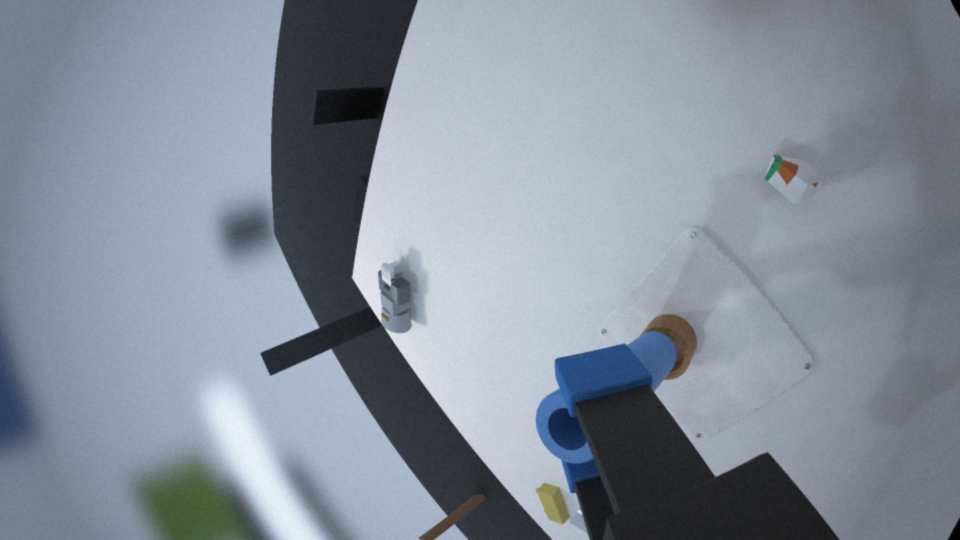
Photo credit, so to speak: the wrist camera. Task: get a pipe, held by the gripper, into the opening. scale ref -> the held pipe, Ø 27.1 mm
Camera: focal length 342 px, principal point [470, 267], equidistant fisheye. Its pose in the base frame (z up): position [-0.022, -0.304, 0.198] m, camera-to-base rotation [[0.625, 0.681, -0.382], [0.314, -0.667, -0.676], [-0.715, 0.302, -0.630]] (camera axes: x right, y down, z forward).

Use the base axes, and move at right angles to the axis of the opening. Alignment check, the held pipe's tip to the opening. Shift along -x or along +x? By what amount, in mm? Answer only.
+x, 6.0 mm
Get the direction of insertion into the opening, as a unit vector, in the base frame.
[0.00, 0.00, -1.00]
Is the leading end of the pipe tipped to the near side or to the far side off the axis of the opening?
Far side
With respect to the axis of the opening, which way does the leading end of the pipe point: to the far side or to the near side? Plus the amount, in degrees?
Far side, 14.5 degrees
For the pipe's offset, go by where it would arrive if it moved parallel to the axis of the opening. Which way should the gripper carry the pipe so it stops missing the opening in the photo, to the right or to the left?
It should carry it to the right.
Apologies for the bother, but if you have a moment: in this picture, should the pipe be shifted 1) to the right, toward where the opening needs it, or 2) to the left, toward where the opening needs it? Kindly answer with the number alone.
1
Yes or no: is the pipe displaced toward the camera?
Yes
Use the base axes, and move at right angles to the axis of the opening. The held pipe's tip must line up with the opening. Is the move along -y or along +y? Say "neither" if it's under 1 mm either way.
-y
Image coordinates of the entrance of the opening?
[662, 354]
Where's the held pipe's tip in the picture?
[653, 355]
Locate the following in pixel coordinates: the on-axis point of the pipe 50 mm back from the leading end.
[621, 384]
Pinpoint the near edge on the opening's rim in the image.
[672, 337]
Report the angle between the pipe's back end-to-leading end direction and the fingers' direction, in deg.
47.3 degrees
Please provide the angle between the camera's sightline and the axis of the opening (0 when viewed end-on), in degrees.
35.1 degrees
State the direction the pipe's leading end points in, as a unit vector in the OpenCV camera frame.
[0.72, -0.04, 0.69]
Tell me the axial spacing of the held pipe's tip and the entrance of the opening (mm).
13.9 mm
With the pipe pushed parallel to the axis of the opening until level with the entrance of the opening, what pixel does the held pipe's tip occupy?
[661, 343]
